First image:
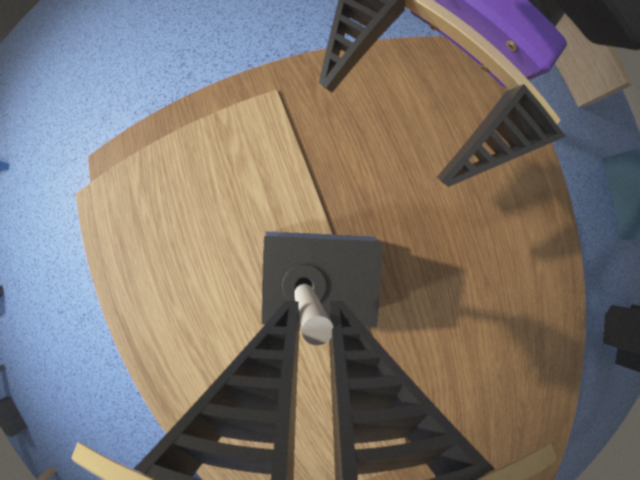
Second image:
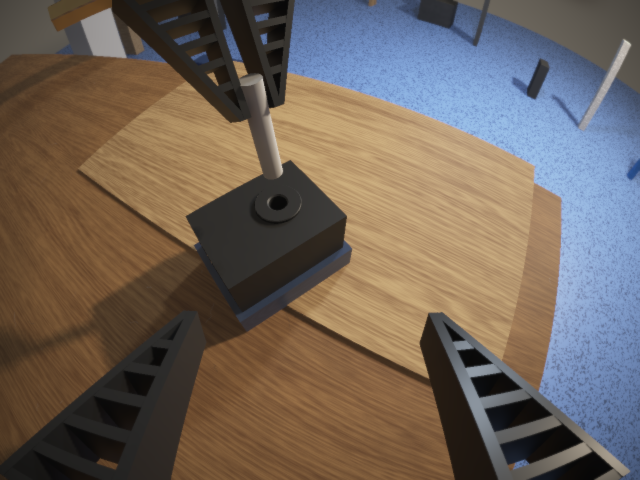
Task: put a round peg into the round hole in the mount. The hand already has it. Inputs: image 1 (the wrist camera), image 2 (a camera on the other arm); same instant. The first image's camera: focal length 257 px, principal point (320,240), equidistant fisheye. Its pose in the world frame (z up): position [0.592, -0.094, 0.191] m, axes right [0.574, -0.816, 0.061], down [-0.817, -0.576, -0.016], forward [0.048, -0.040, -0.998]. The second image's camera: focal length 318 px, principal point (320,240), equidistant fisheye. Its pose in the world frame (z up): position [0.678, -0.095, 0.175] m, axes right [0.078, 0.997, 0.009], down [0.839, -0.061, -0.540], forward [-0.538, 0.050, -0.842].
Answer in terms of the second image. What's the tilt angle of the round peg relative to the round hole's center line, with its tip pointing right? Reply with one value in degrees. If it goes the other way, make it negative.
4
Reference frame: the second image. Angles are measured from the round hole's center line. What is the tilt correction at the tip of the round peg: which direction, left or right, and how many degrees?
Left, 4°
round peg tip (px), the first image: (304,293)
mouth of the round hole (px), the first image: (304,286)
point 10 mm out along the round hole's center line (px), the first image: (304,289)
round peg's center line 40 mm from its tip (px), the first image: (313,320)
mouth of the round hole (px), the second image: (277,202)
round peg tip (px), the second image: (272,172)
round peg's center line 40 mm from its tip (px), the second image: (254,100)
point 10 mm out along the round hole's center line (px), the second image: (275,189)
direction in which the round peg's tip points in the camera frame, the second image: [0.07, 0.52, 0.85]
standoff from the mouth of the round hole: 22 mm
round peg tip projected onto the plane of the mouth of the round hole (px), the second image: (277,202)
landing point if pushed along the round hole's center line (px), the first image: (304,286)
